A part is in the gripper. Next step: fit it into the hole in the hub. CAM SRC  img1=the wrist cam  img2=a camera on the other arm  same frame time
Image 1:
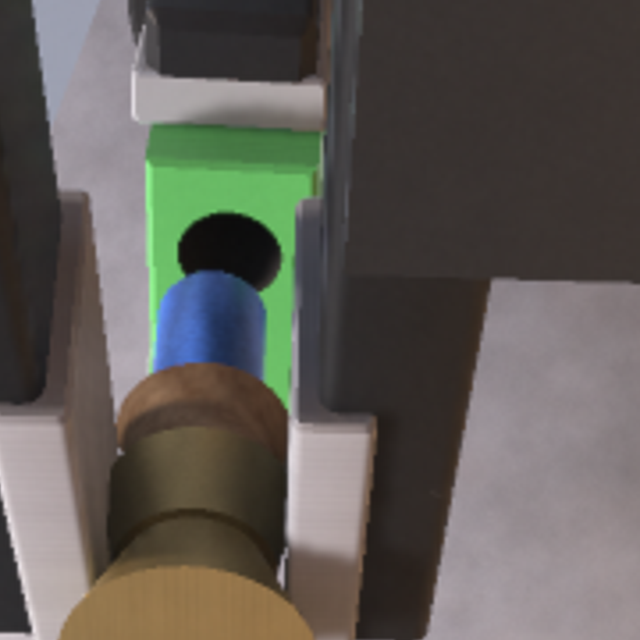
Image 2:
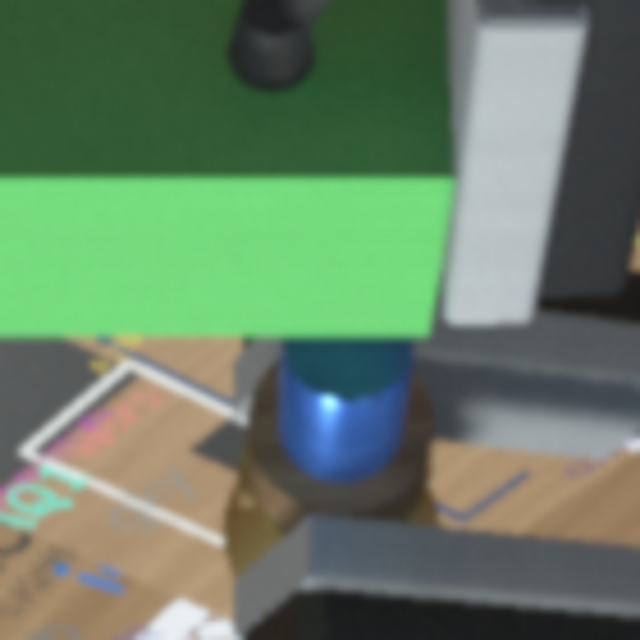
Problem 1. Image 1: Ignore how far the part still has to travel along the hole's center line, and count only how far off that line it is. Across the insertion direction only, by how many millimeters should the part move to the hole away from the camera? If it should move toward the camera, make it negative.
+7.6 mm
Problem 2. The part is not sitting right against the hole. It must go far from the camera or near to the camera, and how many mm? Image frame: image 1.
Far from the camera, by 7.6 mm.
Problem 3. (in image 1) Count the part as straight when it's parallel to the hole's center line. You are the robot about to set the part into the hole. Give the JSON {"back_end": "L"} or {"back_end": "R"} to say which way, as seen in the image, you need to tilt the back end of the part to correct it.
{"back_end": "L"}
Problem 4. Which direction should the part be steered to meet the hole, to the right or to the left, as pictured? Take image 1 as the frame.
It should be steered to the right.
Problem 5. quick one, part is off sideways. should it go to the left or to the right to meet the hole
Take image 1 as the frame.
to the right
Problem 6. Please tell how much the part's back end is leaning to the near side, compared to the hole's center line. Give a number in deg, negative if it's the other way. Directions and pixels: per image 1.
1
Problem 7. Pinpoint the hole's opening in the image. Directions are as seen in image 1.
(229, 256)
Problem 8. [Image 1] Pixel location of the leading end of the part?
(213, 314)
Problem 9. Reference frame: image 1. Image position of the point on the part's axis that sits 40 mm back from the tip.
(194, 565)
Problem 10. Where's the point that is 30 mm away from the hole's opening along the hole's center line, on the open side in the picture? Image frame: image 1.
(208, 415)
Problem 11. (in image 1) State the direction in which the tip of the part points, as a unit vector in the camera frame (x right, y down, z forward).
[-0.01, -0.67, 0.74]
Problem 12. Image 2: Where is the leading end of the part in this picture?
(347, 341)
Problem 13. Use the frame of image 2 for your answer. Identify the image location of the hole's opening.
(264, 226)
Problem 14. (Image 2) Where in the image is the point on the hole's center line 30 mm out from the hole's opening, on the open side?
(258, 378)
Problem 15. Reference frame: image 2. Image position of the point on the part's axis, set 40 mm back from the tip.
(335, 491)
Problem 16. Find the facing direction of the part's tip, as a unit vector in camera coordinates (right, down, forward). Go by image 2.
[0.04, -0.45, -0.89]
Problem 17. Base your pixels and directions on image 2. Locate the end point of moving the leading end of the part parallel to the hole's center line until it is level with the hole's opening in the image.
(360, 227)
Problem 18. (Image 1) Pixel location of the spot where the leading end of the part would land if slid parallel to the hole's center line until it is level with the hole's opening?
(228, 201)
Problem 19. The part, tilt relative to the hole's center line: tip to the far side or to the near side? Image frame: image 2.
near side
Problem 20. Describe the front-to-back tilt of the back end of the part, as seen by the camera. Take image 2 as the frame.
Leaning away from the camera
